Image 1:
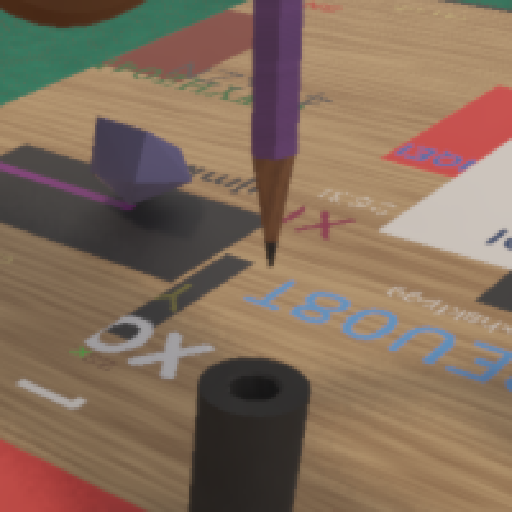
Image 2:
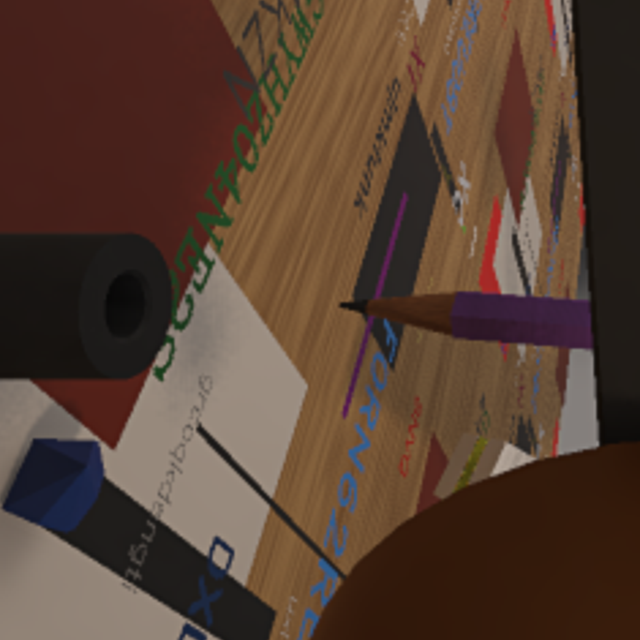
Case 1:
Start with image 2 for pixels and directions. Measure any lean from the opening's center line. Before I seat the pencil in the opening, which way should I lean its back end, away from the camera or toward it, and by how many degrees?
Away from the camera, by 5 degrees.
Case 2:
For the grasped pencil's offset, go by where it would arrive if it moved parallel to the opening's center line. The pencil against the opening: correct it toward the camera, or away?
toward the camera
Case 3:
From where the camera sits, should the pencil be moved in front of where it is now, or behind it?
in front
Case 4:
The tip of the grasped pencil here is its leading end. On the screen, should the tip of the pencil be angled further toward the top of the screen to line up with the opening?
No
